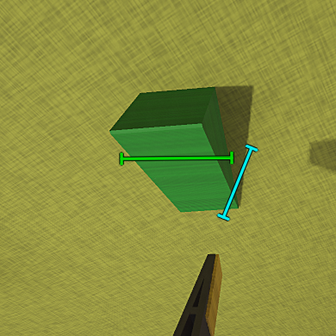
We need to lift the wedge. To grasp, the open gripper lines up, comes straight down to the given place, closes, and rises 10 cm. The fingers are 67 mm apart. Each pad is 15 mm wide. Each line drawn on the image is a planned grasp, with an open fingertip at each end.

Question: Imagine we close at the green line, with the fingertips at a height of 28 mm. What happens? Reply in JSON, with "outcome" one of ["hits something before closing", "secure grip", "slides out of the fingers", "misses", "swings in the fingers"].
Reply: {"outcome": "secure grip"}
